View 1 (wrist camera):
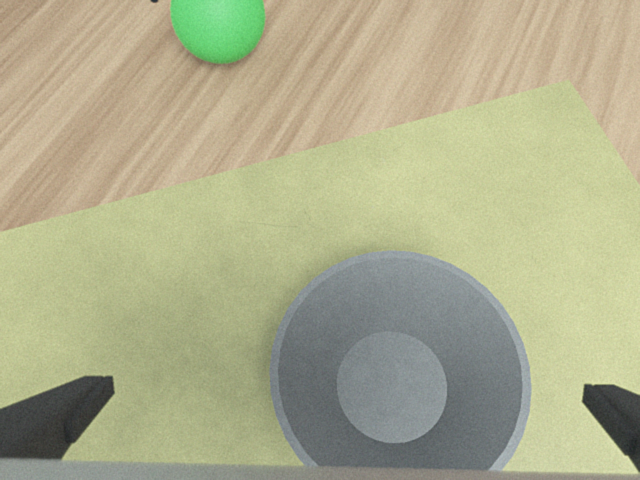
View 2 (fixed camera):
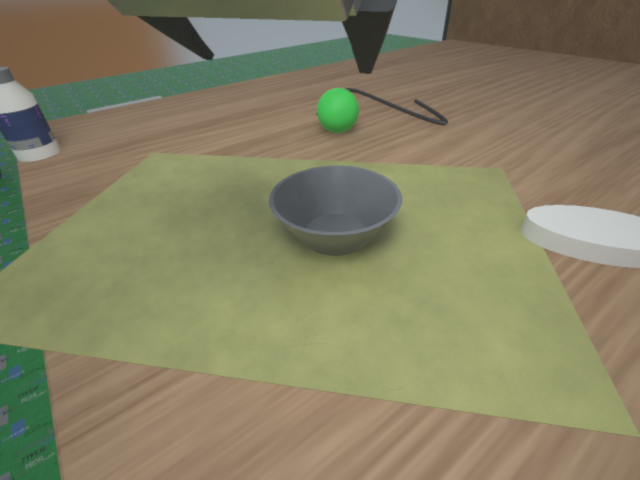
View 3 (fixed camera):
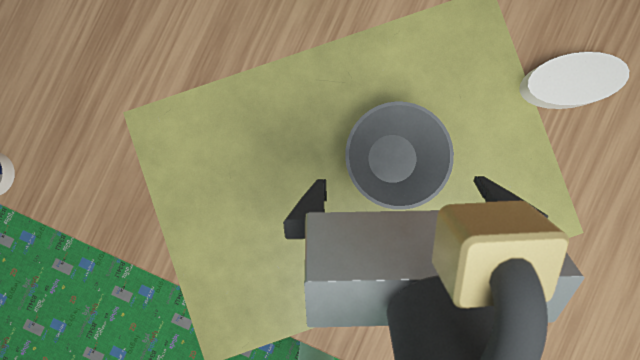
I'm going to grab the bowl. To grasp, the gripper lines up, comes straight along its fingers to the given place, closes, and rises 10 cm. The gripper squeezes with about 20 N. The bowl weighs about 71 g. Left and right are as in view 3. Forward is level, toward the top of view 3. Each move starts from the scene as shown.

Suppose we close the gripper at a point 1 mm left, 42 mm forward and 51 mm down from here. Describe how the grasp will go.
The fingers miss it, and close on air.

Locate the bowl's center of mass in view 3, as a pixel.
(395, 157)

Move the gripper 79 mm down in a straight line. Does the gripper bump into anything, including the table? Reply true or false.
false

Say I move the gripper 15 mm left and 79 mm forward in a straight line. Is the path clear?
Yes.

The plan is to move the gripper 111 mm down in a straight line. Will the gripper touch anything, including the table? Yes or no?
Yes
